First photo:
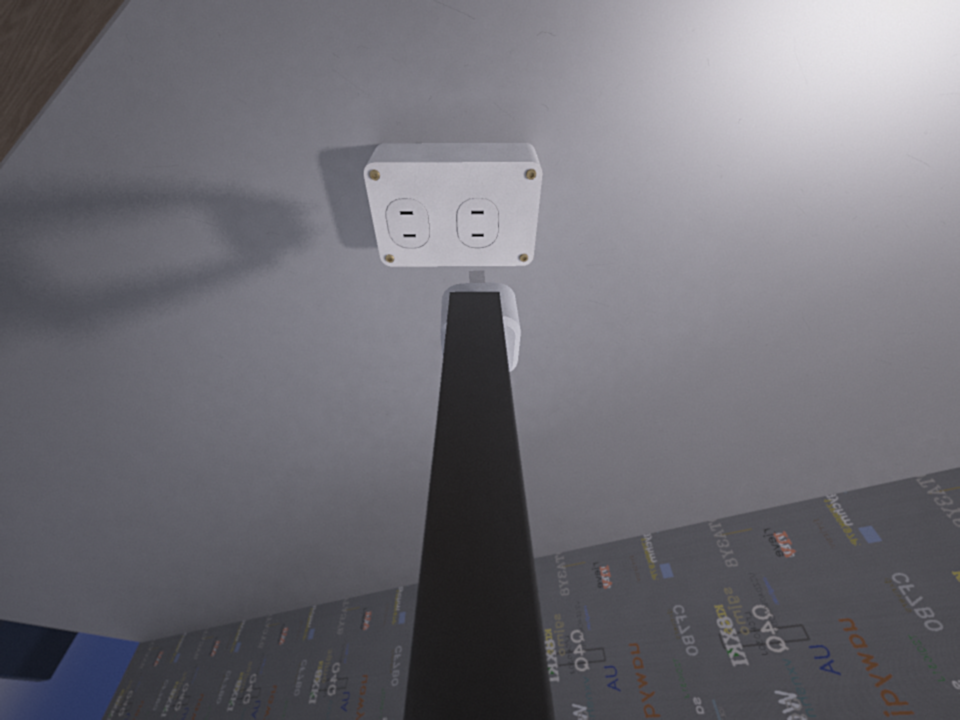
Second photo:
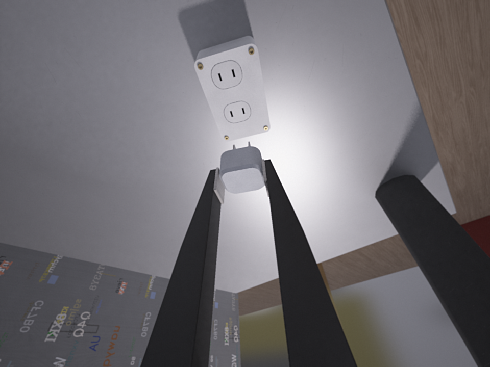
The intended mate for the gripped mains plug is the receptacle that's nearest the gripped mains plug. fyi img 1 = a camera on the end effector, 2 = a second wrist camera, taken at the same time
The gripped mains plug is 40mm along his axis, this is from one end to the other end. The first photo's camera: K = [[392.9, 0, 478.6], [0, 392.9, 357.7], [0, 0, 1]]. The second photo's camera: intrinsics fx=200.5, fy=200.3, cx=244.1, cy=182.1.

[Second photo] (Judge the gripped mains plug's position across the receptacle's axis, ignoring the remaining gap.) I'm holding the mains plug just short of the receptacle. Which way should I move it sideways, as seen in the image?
Left.
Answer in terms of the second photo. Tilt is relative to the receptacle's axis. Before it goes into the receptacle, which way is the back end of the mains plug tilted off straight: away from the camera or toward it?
The back end is tilted 2° away from the camera.
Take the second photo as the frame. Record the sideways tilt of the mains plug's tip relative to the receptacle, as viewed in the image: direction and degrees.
Right, 2°
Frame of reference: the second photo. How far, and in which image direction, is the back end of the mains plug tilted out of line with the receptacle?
2° to the left
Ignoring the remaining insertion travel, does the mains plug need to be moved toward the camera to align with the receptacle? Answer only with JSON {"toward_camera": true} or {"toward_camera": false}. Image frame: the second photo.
{"toward_camera": false}
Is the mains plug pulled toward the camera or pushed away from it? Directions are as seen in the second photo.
pulled
